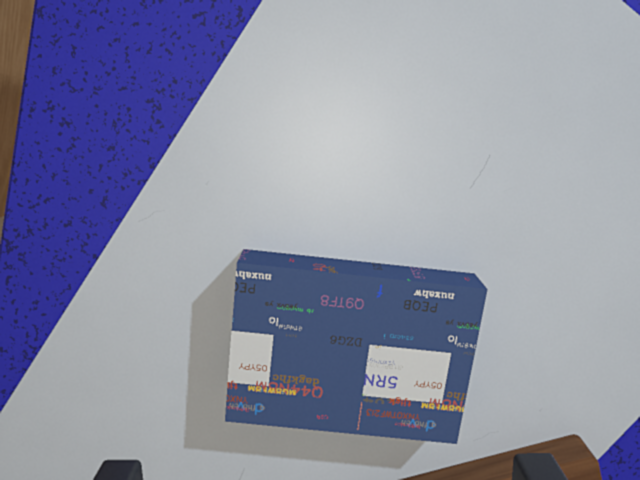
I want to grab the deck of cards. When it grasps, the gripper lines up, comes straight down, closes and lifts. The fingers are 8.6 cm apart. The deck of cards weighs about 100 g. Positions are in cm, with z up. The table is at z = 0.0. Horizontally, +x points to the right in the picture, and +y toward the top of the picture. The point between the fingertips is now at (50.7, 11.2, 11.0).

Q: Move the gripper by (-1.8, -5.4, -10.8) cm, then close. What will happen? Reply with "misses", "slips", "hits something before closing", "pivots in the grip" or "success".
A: hits something before closing

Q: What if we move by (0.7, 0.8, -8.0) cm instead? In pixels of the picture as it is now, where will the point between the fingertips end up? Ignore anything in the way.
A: (343, 312)
